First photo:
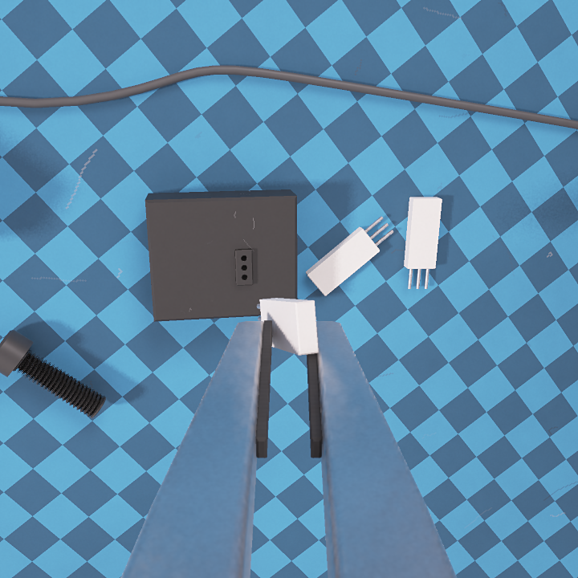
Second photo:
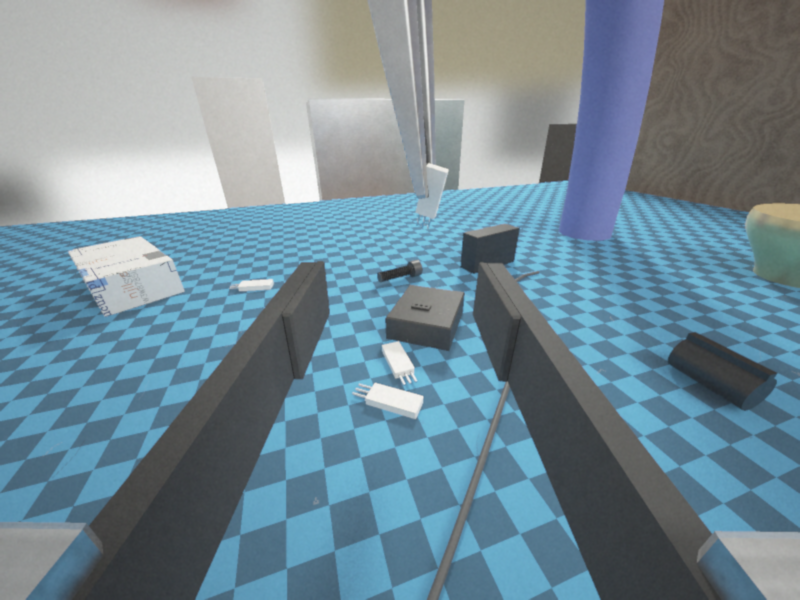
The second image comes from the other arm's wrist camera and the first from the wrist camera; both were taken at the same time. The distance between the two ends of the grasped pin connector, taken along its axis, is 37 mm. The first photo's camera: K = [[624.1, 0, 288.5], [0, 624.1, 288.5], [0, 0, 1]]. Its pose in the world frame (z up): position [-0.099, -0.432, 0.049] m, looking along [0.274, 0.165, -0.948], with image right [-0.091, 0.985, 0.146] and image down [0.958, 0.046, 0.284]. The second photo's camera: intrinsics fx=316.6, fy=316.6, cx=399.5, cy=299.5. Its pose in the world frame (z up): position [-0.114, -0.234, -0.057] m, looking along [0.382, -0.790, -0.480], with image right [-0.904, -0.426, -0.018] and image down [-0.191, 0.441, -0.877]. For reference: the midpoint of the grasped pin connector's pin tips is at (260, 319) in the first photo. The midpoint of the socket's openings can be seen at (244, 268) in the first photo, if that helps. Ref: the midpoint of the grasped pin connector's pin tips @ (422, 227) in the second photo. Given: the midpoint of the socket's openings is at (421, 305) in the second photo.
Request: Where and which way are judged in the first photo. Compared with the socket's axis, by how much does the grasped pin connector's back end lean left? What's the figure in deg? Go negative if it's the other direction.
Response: -15
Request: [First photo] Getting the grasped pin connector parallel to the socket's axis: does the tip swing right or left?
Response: Right
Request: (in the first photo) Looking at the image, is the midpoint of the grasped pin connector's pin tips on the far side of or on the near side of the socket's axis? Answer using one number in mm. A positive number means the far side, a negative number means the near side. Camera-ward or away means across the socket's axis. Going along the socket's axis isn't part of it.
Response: 0.1
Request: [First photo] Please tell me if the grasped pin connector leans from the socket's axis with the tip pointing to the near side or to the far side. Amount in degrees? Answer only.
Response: 12 deg to the far side
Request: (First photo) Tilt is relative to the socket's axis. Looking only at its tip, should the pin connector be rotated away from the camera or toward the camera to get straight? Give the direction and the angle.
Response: Toward the camera, 12°
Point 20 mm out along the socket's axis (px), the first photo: (249, 283)
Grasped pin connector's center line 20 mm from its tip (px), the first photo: (283, 323)
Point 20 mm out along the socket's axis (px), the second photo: (421, 279)
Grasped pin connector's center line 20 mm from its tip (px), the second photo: (430, 196)
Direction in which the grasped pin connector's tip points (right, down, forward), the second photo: [-0.17, 0.70, 0.69]
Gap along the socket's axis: 54.5 mm
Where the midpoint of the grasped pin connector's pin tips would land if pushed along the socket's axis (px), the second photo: (421, 305)
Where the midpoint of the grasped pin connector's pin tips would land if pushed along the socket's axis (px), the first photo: (244, 268)
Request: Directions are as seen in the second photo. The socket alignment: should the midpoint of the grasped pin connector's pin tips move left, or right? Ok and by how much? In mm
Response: 0.1 mm right
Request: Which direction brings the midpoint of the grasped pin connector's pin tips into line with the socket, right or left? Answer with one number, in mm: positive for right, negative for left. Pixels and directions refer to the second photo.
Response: 0.1
